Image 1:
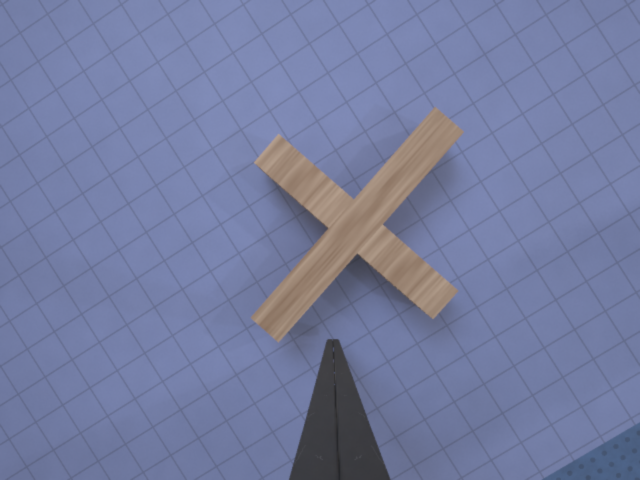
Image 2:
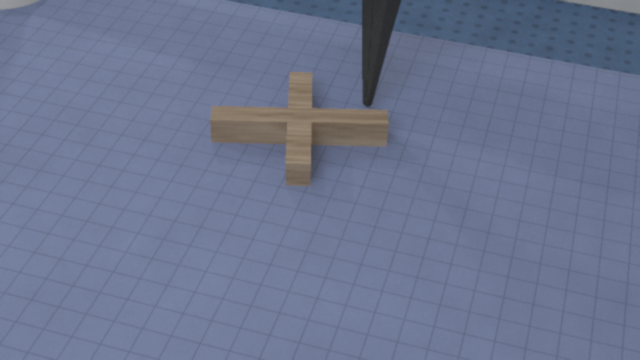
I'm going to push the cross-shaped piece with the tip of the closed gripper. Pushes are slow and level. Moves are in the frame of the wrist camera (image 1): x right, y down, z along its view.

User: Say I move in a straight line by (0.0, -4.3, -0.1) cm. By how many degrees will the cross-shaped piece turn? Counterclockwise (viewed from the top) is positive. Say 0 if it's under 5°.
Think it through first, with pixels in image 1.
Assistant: The push goes from (332, 342) to (333, 254).
In image 1, it goes mostly up.
The center of mass is at (353, 226).
The push's line passes left of the center of mass.
Pushing up, left of the center of mass, turns it clockwise.
Answer: -9

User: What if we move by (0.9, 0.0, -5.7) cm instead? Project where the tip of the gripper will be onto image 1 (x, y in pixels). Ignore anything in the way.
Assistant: (374, 417)
